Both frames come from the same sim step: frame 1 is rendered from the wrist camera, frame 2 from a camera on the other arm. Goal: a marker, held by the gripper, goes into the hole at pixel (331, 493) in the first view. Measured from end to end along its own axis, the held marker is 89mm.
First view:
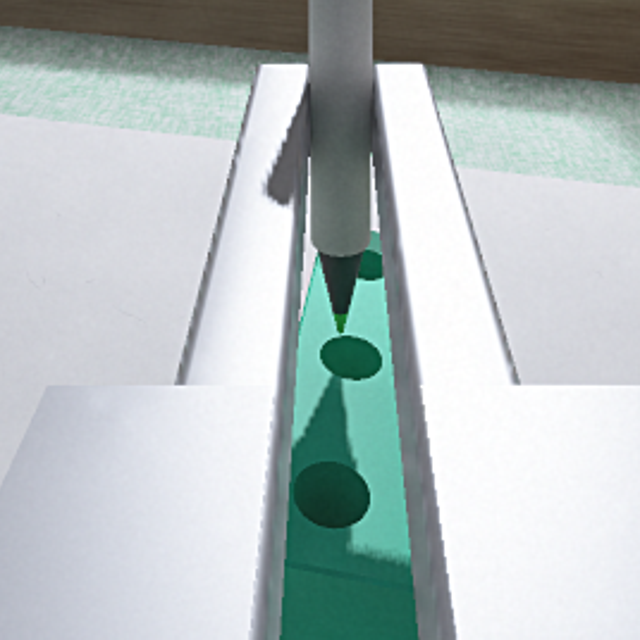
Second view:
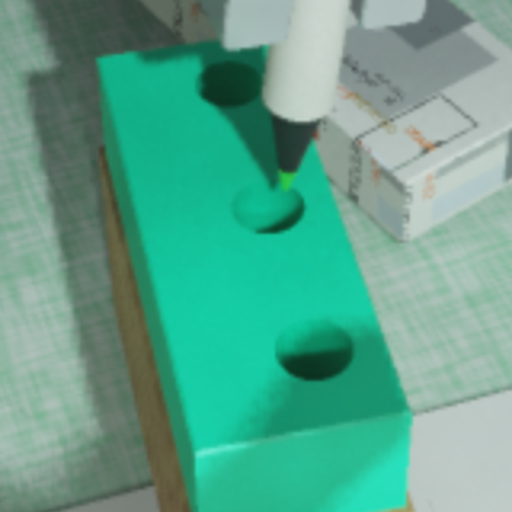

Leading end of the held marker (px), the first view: [340, 331]
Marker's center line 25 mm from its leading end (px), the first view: [340, 215]
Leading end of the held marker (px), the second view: [285, 188]
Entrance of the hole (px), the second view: [229, 84]
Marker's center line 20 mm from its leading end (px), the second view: [298, 97]
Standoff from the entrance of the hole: 4.5 mm
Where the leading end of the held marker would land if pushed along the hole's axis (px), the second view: [285, 207]
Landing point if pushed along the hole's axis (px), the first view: [338, 352]
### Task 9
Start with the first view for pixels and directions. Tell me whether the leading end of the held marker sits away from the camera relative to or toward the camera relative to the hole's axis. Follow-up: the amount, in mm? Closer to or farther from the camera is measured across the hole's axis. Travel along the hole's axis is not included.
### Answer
32.5 mm away
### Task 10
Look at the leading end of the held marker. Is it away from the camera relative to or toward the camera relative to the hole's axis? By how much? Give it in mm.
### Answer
32.5 mm away
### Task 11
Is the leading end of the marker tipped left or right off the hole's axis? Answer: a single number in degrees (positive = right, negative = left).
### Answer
+6
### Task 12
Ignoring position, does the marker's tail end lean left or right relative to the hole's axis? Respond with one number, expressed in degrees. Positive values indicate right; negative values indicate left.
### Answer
-6
